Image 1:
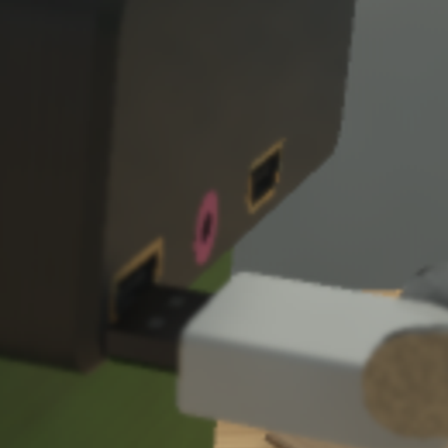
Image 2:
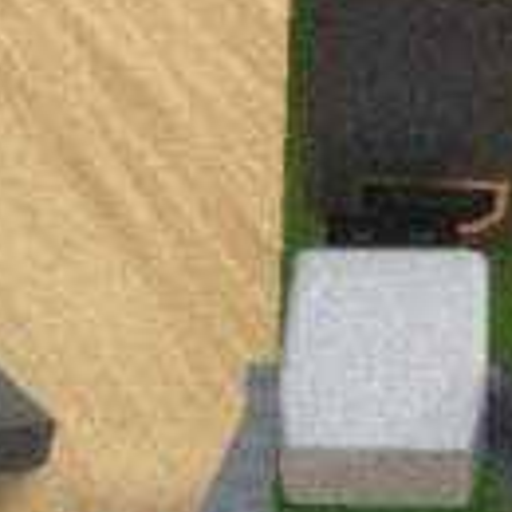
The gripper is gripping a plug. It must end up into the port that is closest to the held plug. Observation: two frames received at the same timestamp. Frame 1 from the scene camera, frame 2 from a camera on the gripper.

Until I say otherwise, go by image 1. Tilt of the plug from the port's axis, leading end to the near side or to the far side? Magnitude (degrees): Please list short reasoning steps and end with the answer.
If it were straight, the plug would be seen about 74° from end-on
It's seen about 72° from end-on
Its back end leans 74 - 72 = 2° to the near side, so its leading end points to the far side
=> 2° to the far side

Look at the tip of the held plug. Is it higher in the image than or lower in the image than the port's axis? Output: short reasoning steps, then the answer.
Leading end at (127, 324), port at (135, 287)
Gap along the axis ≈ 0.4 mm
Pushed straight in, it lands at (123, 324)
Its miss has a component of 38.0 px toward the bottom of the picture
Scale that way ≈ 9.44 px/mm
Offset = 38.0 / 9.44 = 4.0 mm
=> lower

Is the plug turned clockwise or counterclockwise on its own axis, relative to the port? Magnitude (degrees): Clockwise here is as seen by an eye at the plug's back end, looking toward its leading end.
5° counterclockwise
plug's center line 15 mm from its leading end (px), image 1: (263, 350)
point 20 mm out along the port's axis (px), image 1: (319, 319)
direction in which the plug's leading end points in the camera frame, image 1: [-0.91, -0.19, 0.37]
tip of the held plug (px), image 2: (394, 228)
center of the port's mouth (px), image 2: (428, 205)
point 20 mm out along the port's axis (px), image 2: (431, 333)
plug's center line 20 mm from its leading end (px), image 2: (385, 355)
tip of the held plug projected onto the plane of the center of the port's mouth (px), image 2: (394, 225)

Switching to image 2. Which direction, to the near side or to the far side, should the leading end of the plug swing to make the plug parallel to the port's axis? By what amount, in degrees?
1° to the near side
